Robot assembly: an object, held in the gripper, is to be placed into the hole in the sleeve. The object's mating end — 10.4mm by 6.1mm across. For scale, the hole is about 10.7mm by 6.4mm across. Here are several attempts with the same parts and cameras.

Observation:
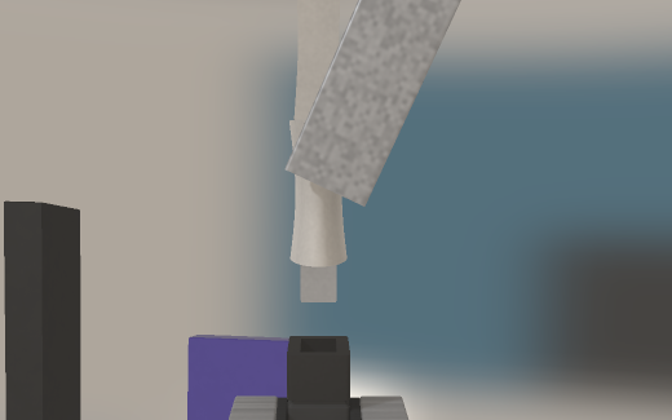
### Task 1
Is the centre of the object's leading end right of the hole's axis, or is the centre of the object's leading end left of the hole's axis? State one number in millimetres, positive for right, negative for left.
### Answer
0.0

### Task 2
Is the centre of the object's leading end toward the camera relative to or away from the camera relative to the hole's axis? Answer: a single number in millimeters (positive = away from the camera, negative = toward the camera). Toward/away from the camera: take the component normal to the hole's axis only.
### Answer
0.0

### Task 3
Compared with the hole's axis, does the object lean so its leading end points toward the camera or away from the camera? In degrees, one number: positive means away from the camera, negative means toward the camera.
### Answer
0.0

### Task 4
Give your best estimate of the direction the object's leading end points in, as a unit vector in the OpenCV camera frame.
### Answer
[0.00, 0.97, 0.25]

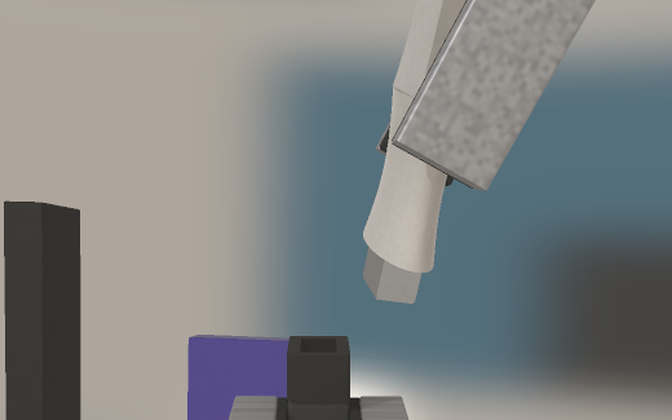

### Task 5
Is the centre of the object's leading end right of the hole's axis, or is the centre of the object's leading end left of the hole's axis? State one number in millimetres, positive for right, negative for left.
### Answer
11.3

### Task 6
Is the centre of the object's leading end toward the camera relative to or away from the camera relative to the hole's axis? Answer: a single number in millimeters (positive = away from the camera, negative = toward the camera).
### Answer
-14.1

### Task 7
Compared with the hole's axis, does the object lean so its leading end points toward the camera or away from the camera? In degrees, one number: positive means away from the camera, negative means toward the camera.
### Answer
8.5

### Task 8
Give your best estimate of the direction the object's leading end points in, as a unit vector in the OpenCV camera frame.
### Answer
[-0.18, 0.90, 0.39]

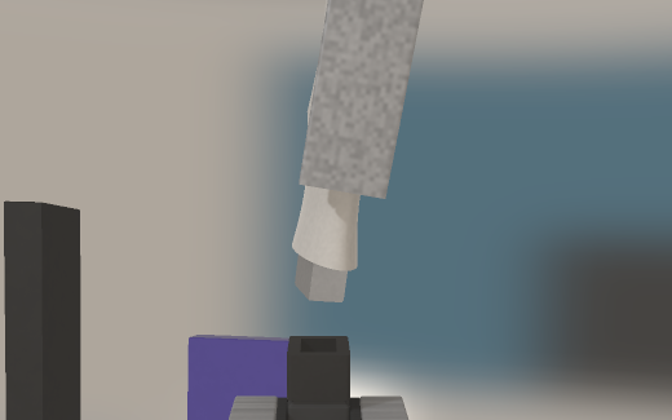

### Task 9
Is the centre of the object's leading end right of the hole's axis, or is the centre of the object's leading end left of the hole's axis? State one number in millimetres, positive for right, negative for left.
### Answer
-0.1

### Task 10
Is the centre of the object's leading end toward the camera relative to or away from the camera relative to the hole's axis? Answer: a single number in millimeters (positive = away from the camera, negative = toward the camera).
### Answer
0.0

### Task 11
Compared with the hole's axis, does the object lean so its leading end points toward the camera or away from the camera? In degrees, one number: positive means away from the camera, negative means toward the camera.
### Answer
4.0

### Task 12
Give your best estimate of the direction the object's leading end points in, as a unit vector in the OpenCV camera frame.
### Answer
[-0.13, 0.94, 0.31]

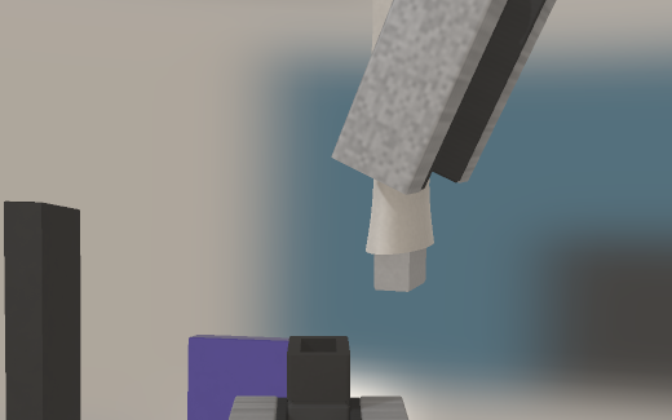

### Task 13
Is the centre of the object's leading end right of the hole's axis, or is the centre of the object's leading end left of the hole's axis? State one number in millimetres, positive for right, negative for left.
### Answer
14.2

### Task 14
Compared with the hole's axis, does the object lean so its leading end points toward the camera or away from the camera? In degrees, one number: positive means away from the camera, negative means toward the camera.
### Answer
0.6

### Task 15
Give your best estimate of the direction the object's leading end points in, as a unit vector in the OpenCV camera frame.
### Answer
[0.01, 0.97, 0.26]

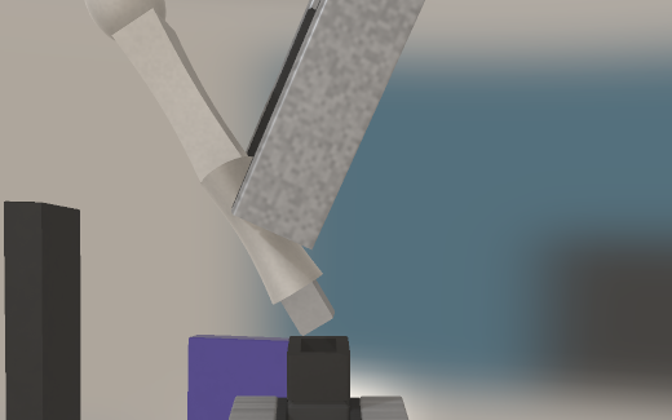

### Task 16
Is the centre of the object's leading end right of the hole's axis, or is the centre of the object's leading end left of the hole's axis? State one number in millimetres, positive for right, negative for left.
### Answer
0.1

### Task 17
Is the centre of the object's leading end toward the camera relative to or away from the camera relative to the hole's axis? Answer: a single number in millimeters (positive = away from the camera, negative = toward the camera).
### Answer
-3.7

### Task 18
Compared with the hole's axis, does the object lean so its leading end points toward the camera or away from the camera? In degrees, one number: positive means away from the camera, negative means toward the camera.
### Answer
-7.2

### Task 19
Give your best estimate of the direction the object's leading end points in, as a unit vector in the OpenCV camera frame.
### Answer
[0.51, 0.85, 0.11]

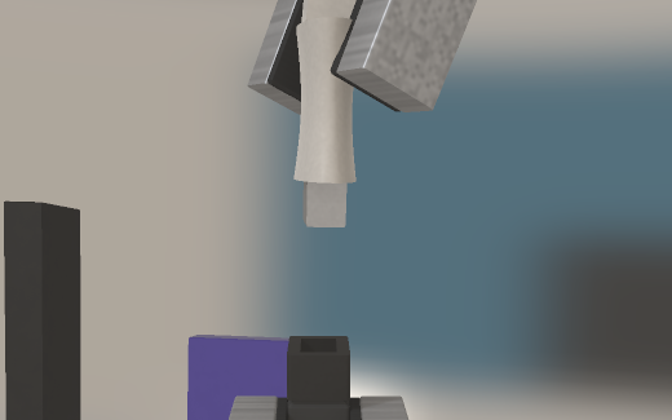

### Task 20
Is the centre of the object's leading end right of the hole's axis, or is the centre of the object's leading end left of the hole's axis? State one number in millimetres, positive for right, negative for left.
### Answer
0.8

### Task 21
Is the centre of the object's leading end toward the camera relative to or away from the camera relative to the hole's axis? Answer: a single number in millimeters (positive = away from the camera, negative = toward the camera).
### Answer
-8.3

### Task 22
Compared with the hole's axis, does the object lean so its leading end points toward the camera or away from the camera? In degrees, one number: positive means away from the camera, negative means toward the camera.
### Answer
0.0

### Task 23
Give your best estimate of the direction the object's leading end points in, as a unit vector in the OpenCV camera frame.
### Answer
[-0.02, 0.97, 0.25]
